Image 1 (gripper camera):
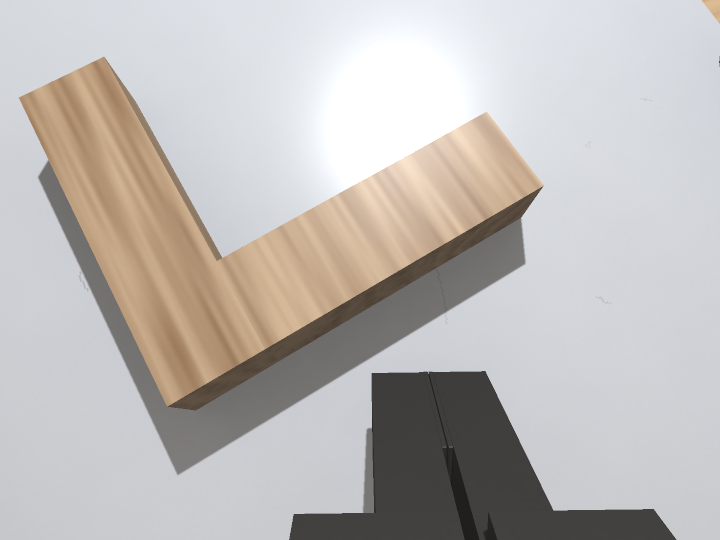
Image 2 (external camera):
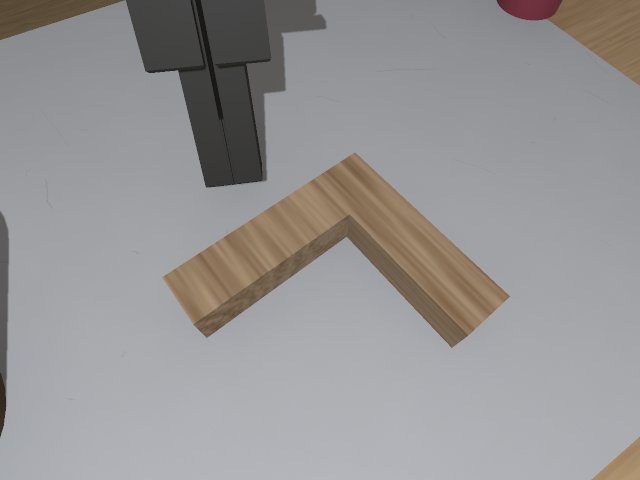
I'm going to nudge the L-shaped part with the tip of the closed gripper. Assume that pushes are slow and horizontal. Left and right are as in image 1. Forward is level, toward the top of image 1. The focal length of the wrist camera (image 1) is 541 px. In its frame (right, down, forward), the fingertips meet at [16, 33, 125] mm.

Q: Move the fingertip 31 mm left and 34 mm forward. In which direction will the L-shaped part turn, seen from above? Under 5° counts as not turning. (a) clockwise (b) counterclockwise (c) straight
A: c
